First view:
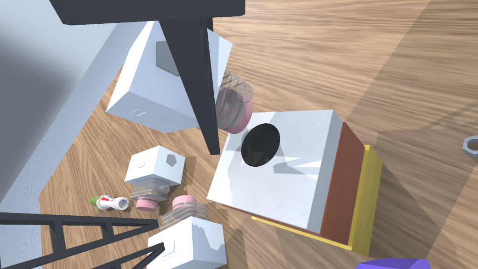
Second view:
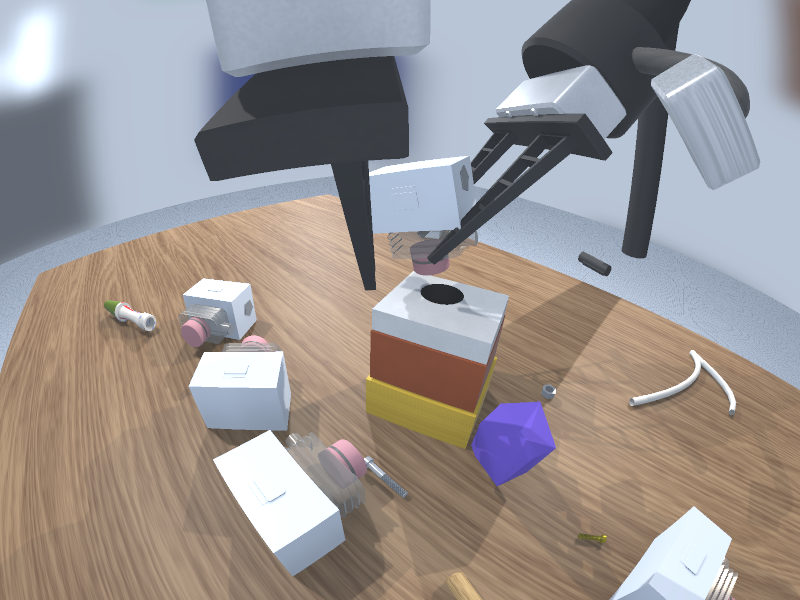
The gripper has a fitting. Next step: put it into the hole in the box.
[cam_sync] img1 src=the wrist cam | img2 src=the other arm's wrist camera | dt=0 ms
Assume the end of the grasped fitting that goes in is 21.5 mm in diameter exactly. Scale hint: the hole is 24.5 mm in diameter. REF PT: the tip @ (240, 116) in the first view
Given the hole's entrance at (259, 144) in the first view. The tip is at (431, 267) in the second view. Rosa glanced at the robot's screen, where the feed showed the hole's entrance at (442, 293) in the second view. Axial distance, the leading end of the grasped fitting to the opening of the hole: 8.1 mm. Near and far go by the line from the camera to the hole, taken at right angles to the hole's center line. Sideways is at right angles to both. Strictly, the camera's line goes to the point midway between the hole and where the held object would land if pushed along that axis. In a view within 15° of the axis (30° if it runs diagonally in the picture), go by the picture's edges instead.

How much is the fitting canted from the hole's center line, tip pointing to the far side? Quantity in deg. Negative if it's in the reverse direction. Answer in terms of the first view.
-10
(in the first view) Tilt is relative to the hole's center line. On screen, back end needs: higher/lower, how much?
Higher, 10°
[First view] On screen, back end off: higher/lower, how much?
Lower, 10°
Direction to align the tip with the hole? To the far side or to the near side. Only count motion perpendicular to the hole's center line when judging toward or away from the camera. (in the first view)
near side
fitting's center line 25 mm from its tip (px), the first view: (201, 97)
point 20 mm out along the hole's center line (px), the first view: (235, 128)
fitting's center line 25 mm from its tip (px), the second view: (424, 227)
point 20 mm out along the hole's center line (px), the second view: (446, 260)
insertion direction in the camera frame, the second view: [-0.06, 0.87, 0.49]
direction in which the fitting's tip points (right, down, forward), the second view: [0.19, 0.87, 0.46]
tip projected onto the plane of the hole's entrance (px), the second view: (430, 280)
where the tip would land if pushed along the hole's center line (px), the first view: (249, 122)
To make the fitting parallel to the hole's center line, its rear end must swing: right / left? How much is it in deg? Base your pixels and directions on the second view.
right, 14 degrees
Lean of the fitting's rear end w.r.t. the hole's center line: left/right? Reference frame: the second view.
left
